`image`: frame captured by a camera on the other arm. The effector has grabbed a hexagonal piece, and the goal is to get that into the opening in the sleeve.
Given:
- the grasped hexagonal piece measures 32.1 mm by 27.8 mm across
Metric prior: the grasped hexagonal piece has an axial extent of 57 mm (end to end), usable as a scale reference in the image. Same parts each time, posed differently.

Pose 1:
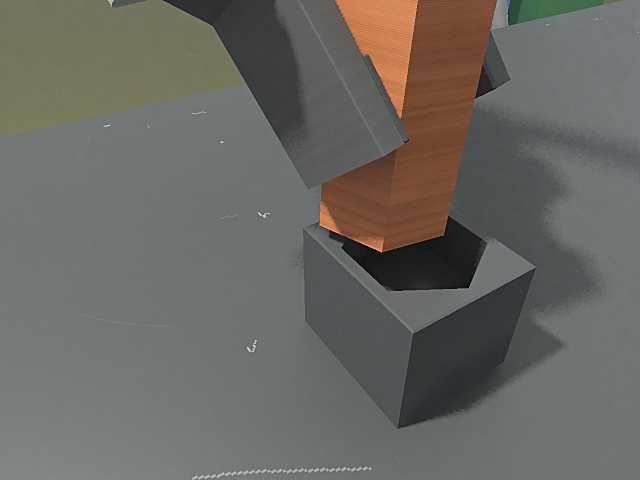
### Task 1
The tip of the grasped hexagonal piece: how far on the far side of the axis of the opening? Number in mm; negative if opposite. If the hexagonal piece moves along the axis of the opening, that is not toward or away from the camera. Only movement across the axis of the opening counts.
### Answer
7.5
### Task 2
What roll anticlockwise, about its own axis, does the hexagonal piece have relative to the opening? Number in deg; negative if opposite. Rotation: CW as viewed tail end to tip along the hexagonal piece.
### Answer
22
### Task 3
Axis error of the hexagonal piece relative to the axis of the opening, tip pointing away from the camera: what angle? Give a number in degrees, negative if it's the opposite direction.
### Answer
-2

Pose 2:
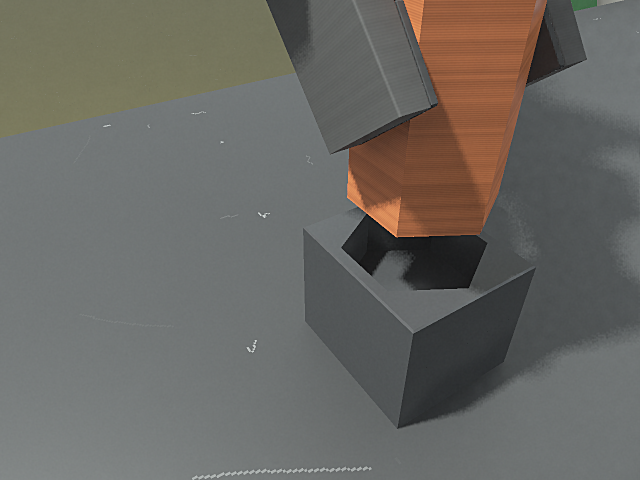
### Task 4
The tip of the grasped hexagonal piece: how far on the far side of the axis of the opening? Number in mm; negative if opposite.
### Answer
-0.2
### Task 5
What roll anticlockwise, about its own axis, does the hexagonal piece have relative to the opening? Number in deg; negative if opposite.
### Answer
0
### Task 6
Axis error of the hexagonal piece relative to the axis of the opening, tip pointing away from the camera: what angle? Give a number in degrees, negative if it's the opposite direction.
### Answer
0

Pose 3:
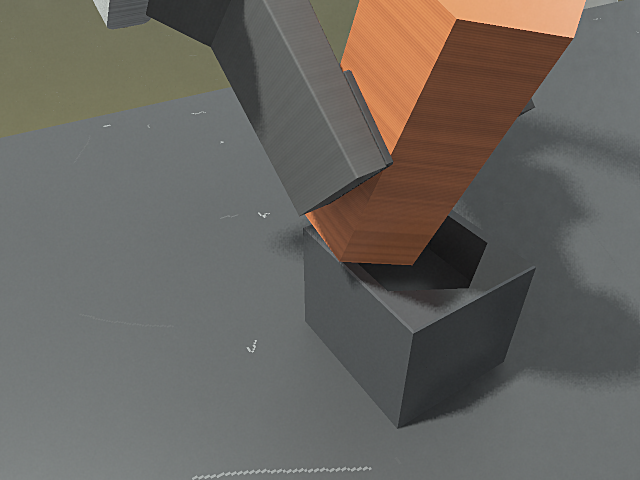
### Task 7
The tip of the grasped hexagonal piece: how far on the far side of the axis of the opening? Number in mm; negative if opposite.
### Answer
1.7
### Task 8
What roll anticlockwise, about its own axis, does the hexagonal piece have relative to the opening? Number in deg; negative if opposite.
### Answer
3
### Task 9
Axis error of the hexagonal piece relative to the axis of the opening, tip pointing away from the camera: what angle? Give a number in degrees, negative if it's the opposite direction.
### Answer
16
